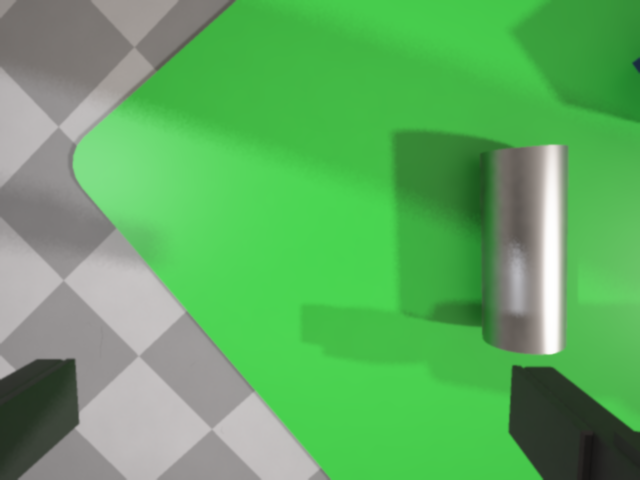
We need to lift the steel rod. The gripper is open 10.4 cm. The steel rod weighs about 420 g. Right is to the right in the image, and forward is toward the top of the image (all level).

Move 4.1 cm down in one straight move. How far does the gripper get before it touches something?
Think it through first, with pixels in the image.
Path of the gripper's tip: (290, 394) to (302, 336)
Height above the table: 8.4 cm to 4.3 cm
Nothing is in the way.
Answer: All the way
